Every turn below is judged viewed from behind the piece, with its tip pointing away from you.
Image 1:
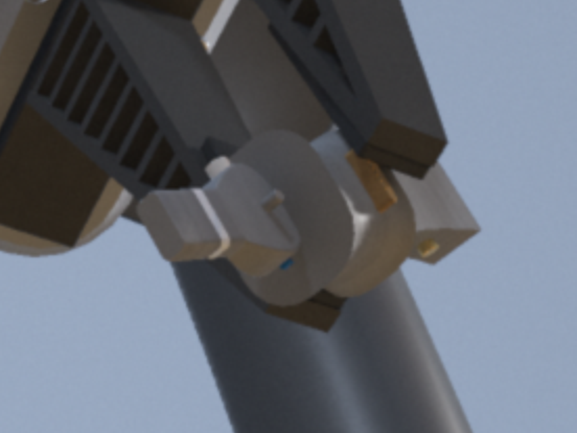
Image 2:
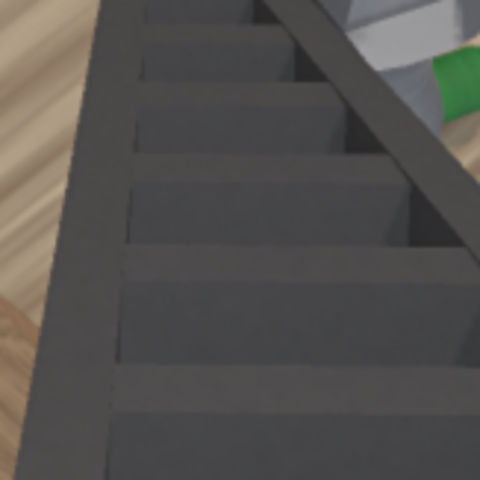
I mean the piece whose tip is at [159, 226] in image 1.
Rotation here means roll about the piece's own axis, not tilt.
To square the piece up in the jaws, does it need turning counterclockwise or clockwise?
Clockwise

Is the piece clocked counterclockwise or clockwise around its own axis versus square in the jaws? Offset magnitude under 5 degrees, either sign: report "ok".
Counterclockwise
